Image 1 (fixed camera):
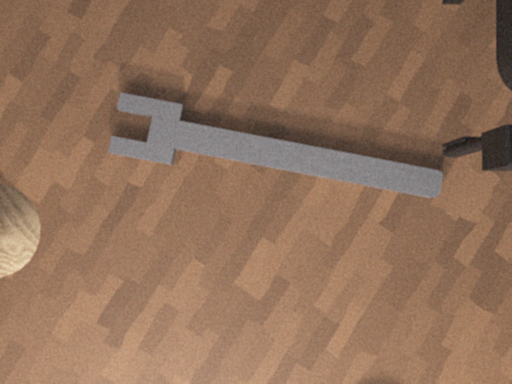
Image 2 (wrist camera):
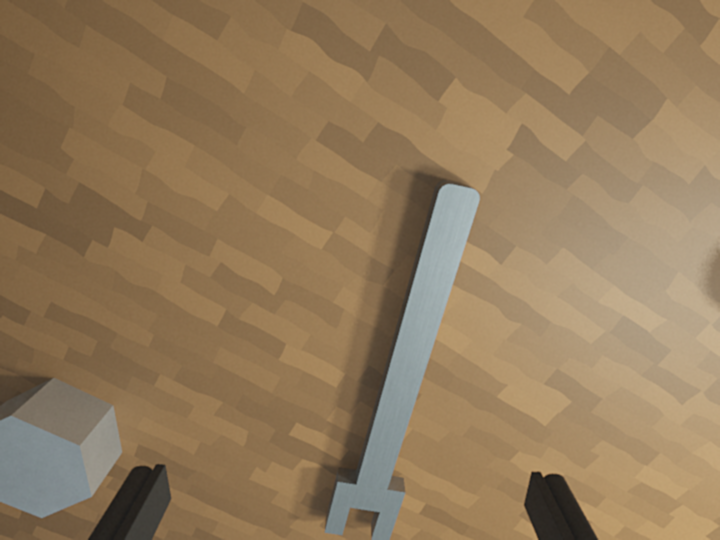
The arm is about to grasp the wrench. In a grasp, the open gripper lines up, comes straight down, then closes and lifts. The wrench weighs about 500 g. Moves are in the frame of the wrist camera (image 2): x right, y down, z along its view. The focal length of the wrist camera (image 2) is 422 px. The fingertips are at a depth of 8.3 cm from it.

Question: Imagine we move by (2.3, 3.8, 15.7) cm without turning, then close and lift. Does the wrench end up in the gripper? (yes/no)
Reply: no

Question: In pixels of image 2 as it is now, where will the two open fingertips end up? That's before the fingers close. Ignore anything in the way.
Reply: (334, 408) and (457, 411)

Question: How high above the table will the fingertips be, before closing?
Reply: 1.6 cm
